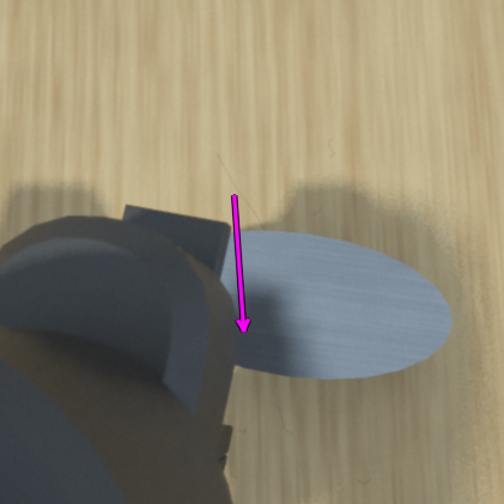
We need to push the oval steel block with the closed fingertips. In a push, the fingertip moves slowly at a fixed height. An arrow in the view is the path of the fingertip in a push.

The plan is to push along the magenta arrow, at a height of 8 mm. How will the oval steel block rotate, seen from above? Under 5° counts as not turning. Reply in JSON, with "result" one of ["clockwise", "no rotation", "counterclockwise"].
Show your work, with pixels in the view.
The push goes from (234, 196) to (243, 330).
In the view, it goes mostly down.
The center of mass is at (300, 308). Projected to the push's height, it's at (303, 311).
The push's line passes left of the center of mass.
Pushing down, left of the center of mass, turns it counterclockwise.
Answer: {"result": "counterclockwise"}
